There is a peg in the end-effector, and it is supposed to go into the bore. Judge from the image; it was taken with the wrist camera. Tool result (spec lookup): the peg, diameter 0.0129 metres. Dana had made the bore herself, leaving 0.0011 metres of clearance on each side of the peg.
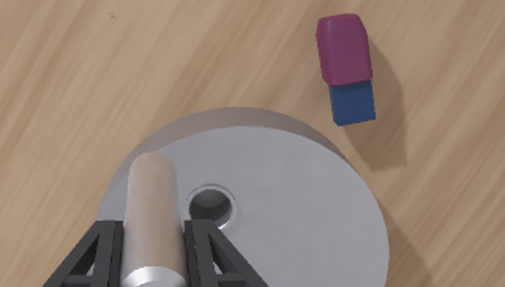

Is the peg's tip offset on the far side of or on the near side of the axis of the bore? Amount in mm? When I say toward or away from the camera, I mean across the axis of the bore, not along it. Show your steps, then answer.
Tip at (152, 171), bore at (210, 210)
Gap along the axis ≈ 42.6 mm
Pushed straight in, it lands at (158, 131)
Its miss has a component of 79.4 px to the near side
Scale that way ≈ 2.74 px/mm
Offset = 79.4 / 2.74 = 29.0 mm
=> Near side, 29.0 mm

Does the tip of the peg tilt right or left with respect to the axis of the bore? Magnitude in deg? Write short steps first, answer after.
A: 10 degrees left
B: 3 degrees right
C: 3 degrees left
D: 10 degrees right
Tip at (152, 171)
50 mm back along its center line: (153, 251)
If it were straight, that would be at (141, 251)
The difference has a component of 12.4 px right
At about 4.91 px/mm, that's 12.4 / 4.91 = 2.5 mm
Its rear end leans asin(2.5 / 50) = 3° that way, so its tip points left
=> C
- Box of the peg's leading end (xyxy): [136, 156, 169, 187]
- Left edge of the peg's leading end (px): (136, 172)
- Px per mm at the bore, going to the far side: 2.6
